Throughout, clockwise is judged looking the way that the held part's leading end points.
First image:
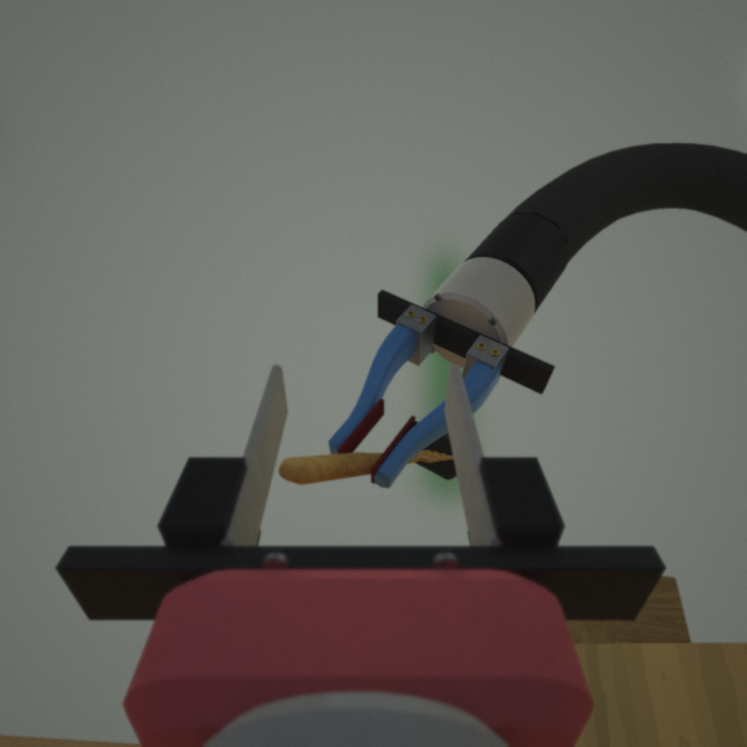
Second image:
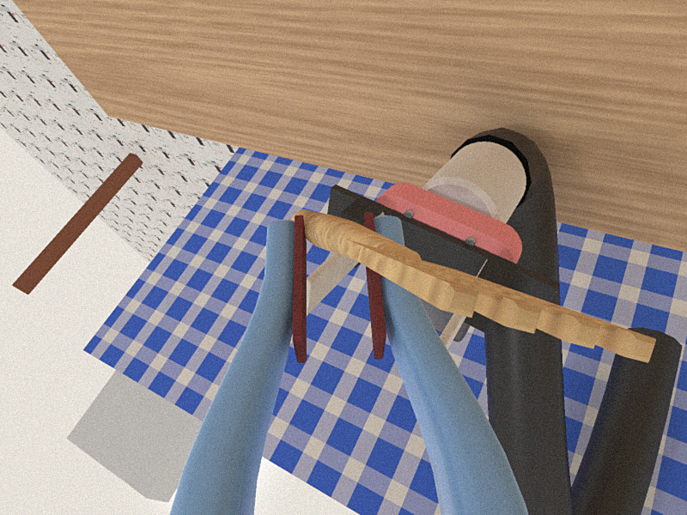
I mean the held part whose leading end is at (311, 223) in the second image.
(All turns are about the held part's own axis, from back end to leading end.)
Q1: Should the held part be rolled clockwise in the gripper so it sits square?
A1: no
